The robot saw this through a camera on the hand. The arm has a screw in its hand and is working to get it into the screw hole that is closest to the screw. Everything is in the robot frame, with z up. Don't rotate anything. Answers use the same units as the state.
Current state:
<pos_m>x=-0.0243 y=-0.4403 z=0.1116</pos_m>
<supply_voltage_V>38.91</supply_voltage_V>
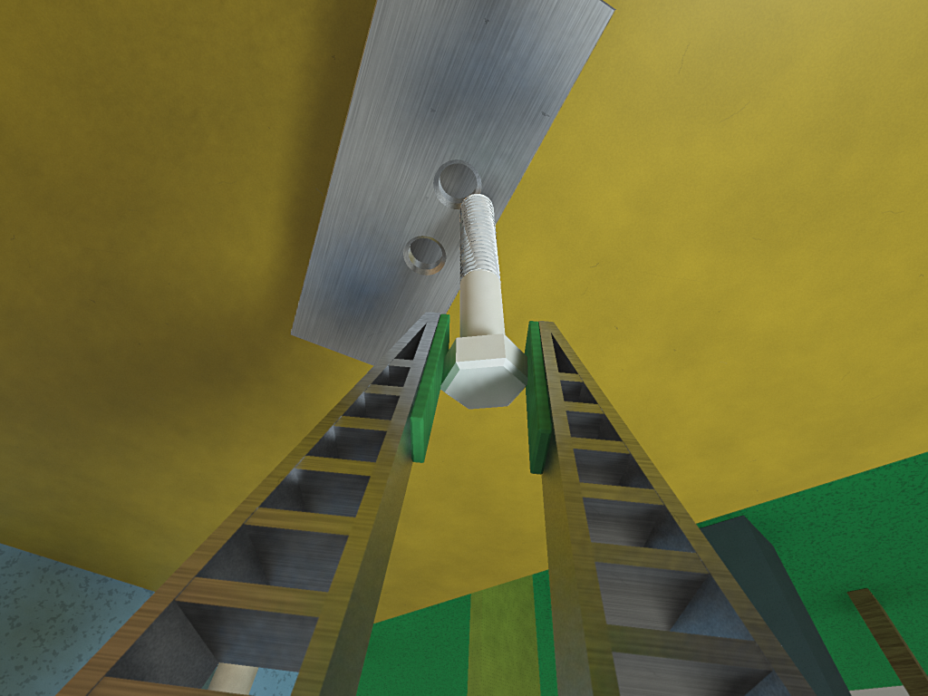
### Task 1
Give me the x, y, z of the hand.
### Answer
x=-0.0243 y=-0.4403 z=0.1116

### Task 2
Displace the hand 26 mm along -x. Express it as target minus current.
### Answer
x=-0.0260 y=0.0000 z=0.0000
